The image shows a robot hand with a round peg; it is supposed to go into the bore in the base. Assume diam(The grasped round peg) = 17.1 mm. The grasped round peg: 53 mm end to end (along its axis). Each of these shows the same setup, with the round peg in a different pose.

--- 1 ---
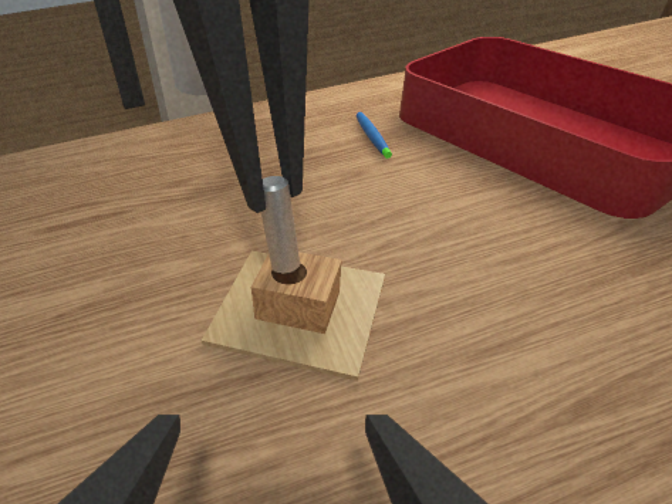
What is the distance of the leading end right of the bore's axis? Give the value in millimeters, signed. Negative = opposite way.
-2
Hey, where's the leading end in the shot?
(286, 267)
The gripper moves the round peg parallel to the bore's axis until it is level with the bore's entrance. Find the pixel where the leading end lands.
(286, 269)
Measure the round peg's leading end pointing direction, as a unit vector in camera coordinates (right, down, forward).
[0.16, 0.77, 0.62]

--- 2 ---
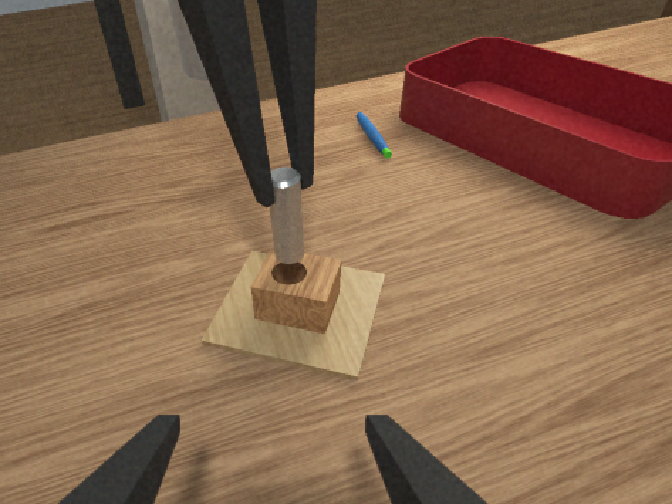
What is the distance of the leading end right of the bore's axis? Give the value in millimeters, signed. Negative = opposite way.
1
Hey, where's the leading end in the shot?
(289, 256)
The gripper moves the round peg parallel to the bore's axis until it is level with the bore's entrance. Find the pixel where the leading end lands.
(290, 269)
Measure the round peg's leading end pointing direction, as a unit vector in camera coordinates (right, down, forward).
[0.09, 0.65, 0.75]

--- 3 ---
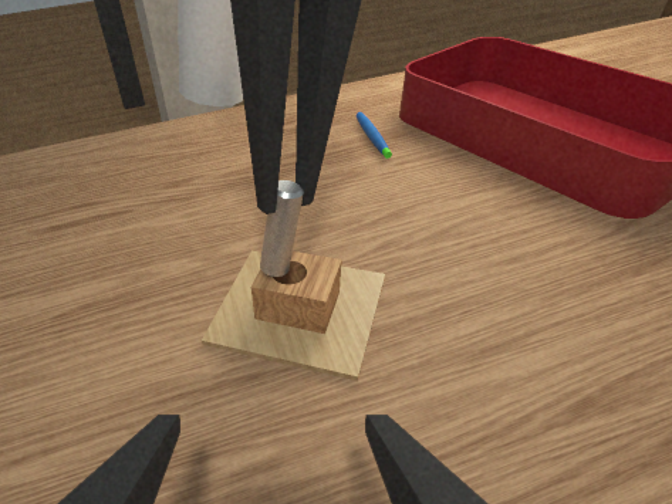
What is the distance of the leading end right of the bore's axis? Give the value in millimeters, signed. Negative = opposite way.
-9
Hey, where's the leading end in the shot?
(274, 269)
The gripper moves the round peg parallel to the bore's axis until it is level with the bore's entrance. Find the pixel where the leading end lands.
(274, 272)
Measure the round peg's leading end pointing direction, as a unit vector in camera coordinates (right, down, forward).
[-0.13, 0.72, 0.68]

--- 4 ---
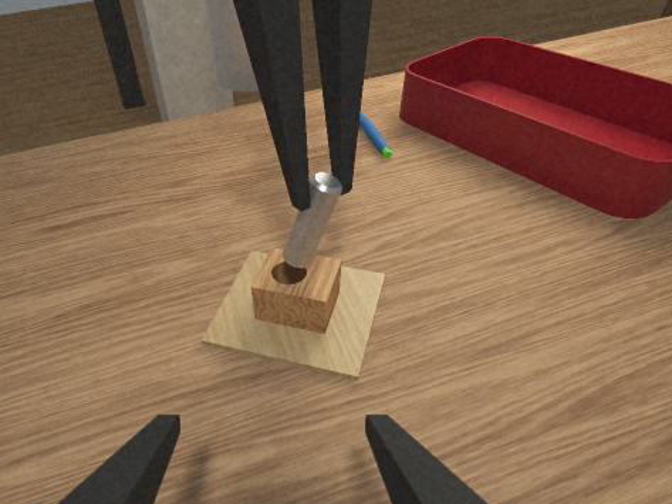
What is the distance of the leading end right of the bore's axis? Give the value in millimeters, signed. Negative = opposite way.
4
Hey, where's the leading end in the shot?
(295, 260)
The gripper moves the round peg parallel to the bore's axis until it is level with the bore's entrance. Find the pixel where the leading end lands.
(295, 270)
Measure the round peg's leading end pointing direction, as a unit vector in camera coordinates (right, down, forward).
[-0.27, 0.66, 0.70]
